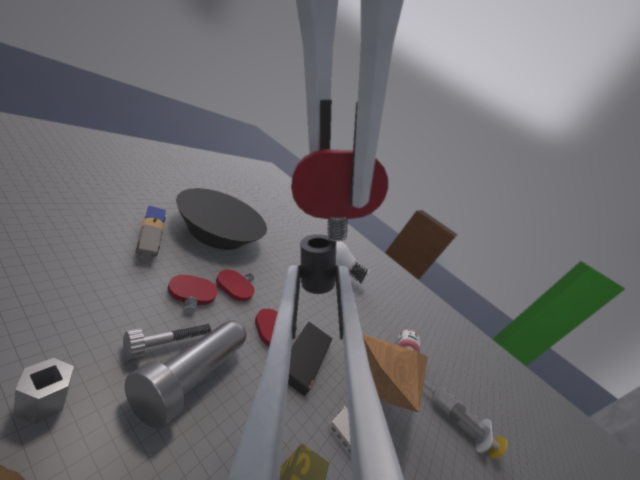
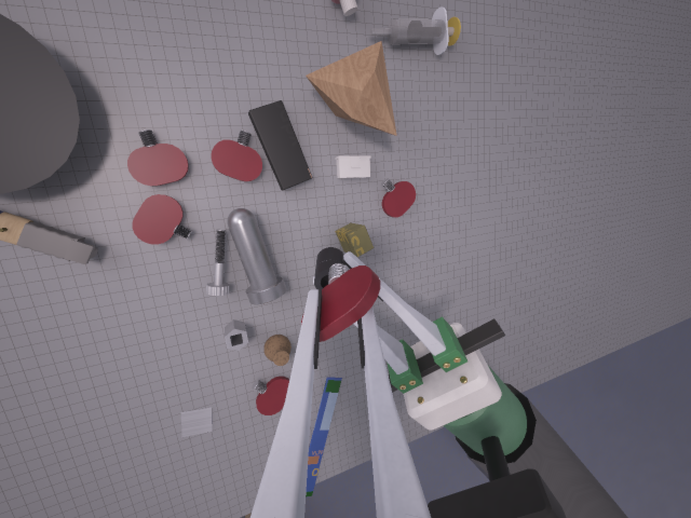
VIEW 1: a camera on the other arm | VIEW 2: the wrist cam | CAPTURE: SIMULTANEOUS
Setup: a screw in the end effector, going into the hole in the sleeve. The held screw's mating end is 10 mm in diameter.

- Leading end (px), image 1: (336, 237)
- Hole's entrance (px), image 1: (318, 242)
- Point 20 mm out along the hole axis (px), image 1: (318, 203)
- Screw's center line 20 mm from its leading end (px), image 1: (338, 197)
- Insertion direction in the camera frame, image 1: [-0.01, 0.87, 0.49]
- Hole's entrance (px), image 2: (330, 282)
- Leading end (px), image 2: (338, 270)
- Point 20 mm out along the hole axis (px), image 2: (329, 307)
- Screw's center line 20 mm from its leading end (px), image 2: (338, 294)
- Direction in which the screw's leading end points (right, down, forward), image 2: [-0.02, -0.52, 0.86]
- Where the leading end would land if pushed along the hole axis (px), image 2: (338, 269)
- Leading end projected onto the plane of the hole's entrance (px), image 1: (336, 239)
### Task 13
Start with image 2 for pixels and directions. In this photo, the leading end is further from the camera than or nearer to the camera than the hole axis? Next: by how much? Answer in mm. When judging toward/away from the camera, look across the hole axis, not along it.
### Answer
Nearer, 8.5 mm
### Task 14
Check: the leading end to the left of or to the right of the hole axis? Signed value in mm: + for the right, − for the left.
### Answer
4.3
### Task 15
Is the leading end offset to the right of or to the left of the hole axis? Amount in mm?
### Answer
Right, 4.3 mm
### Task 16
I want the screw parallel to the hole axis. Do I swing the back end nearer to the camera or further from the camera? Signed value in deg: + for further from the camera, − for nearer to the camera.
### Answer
0
